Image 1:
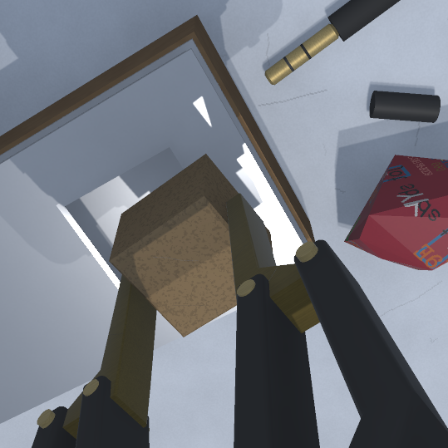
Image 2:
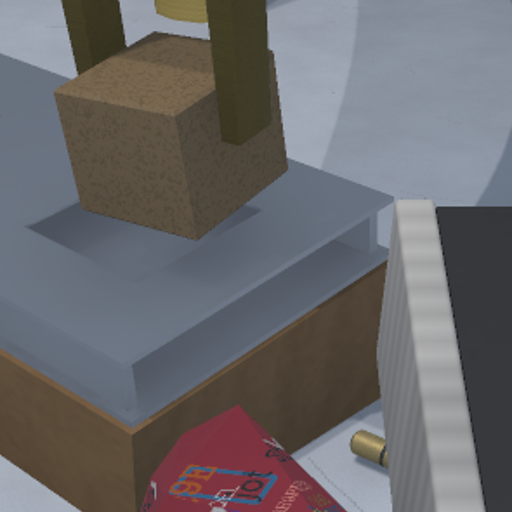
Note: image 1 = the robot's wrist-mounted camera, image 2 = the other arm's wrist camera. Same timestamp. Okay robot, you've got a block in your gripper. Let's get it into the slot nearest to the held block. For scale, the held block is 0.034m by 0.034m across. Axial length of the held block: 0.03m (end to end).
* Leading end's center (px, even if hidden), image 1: (196, 221)
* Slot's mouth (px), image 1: (149, 227)
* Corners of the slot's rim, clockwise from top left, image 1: (64, 207), (169, 147), (231, 247), (131, 298)
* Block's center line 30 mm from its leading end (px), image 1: (193, 272)
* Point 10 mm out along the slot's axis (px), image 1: (147, 240)
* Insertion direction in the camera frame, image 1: [0.02, -0.48, 0.88]
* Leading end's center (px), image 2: (185, 192)
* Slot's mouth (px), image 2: (143, 215)
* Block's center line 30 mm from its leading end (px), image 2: (163, 69)
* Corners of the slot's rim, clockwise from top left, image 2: (23, 223), (148, 160), (263, 207), (136, 279)
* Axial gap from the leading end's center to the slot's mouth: 1.28 cm
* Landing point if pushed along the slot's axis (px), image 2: (191, 240)
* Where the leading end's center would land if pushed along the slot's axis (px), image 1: (196, 205)
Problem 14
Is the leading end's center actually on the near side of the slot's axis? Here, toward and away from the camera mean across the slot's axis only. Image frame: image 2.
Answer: Yes
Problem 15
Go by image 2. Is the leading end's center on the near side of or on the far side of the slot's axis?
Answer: Near side
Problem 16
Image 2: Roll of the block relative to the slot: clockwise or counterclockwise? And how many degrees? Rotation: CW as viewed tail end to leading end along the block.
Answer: Counterclockwise, 7.5°
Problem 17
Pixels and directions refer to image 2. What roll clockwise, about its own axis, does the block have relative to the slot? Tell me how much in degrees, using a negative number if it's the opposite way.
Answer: -7.5
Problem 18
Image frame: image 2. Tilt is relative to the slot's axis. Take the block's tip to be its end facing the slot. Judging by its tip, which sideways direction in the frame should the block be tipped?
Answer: Left
